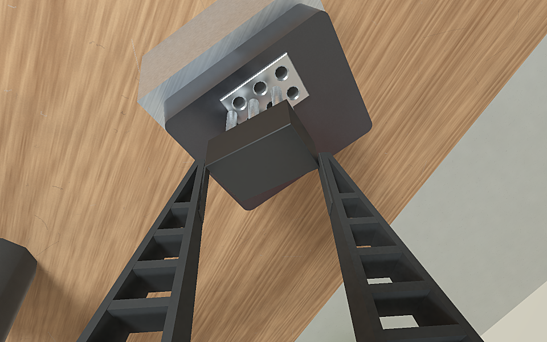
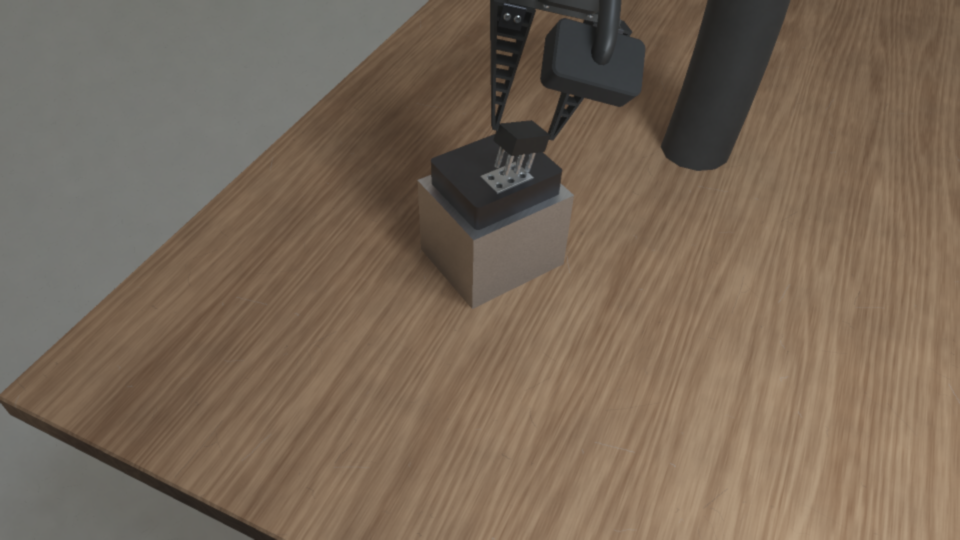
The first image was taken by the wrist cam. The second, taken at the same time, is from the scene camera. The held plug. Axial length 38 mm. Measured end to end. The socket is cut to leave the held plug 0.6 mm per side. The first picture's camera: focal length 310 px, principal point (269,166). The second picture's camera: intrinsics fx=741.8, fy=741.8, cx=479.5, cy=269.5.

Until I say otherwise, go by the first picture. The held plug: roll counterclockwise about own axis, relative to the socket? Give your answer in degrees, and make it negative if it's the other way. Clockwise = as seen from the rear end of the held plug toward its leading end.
1

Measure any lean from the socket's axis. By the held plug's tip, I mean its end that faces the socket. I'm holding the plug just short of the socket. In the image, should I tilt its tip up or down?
Down

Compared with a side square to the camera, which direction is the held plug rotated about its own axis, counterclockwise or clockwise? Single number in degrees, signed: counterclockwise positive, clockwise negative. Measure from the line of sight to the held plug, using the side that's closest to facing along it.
29

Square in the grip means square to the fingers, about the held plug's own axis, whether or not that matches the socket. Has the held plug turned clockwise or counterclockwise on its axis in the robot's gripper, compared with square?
counterclockwise

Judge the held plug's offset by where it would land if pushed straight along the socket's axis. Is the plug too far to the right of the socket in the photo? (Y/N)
N

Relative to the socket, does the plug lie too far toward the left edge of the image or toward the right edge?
It lies too far toward the left edge.

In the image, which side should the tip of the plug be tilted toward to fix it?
Left

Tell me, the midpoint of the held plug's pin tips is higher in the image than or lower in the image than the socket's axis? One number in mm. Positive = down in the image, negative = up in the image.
4.9

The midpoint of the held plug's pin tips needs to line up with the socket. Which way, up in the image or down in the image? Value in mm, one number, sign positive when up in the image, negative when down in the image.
4.9
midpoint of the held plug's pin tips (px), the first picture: (260,112)
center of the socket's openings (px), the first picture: (266,98)
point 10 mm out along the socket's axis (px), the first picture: (273,106)
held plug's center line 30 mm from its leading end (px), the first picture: (262,154)
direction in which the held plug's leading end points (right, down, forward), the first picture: [-0.05, -0.69, 0.72]
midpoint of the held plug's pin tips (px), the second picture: (511,168)
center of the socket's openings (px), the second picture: (506,176)
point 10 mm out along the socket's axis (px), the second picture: (507,167)
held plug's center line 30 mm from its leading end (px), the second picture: (522,137)
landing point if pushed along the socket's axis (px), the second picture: (511,172)
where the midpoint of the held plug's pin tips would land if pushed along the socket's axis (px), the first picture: (258,108)

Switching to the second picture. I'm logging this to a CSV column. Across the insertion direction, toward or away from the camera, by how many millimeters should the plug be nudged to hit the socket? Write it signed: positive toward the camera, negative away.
5.4

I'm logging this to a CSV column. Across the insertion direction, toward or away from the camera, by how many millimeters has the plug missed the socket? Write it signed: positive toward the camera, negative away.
-5.4
